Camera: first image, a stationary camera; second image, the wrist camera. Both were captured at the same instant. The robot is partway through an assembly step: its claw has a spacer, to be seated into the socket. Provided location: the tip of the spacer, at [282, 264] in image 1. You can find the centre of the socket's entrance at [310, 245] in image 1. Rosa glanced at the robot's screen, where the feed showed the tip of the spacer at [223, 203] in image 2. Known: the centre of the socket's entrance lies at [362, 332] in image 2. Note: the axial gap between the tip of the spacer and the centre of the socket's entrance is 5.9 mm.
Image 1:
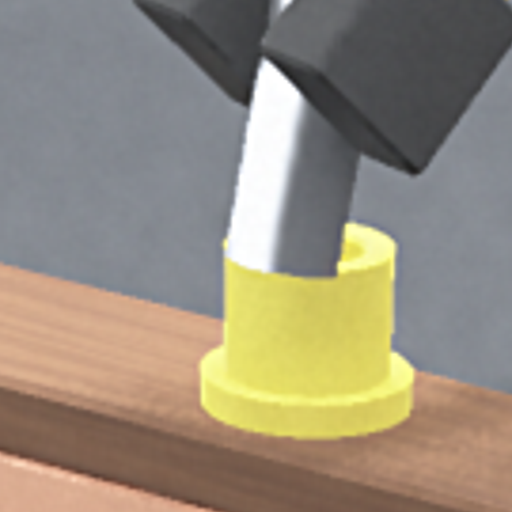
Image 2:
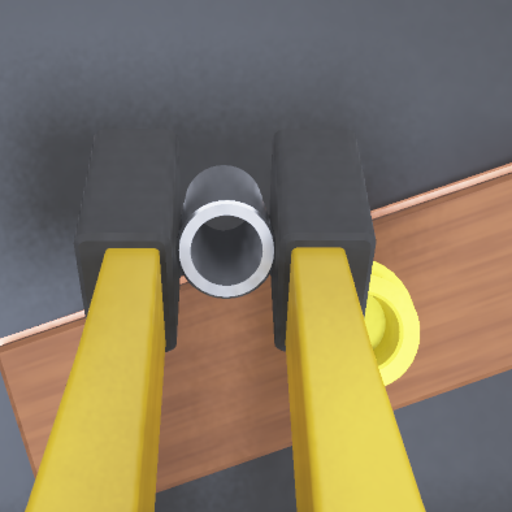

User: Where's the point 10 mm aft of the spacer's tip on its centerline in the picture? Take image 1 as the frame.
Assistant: [303, 148]
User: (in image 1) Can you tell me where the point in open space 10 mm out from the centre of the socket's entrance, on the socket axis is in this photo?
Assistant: [313, 136]
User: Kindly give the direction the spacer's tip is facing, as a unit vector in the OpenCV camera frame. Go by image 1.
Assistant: [-0.20, 0.93, 0.30]
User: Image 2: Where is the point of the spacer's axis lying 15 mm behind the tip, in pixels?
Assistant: [225, 227]
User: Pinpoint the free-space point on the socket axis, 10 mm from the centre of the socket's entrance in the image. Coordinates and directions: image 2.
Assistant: [376, 342]
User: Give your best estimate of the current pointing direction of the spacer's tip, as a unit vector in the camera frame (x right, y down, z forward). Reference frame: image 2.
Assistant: [-0.04, -0.15, 0.99]
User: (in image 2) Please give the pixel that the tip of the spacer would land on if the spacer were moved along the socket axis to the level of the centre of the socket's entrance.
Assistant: [223, 204]
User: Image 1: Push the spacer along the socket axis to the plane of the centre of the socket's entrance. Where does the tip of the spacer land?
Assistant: [280, 331]
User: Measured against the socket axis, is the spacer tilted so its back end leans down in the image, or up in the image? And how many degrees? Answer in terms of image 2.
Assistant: 11.7 degrees down
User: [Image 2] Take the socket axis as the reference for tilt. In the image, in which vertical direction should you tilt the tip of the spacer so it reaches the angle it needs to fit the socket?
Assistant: Down
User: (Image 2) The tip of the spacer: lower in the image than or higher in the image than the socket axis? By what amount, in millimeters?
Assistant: 16.7 mm higher
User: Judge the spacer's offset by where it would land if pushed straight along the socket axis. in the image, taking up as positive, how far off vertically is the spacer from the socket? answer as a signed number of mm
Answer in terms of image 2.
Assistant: +16.7 mm
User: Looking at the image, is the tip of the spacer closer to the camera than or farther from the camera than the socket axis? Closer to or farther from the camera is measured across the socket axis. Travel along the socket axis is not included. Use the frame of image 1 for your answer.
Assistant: Closer
